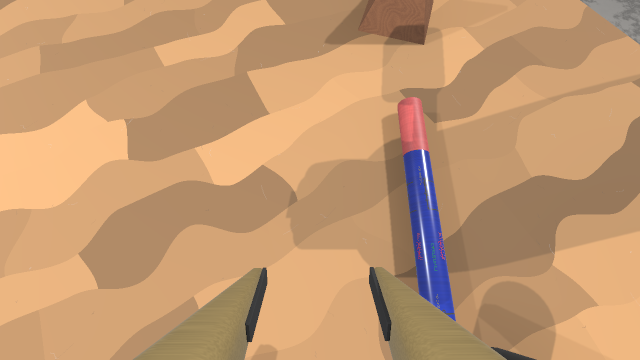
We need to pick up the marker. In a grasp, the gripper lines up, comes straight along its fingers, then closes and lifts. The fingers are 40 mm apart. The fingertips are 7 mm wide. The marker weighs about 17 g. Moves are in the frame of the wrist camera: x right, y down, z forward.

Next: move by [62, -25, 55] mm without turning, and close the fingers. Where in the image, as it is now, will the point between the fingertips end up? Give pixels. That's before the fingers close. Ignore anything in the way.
[423, 200]

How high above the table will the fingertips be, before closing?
9 mm

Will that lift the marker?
Yes.
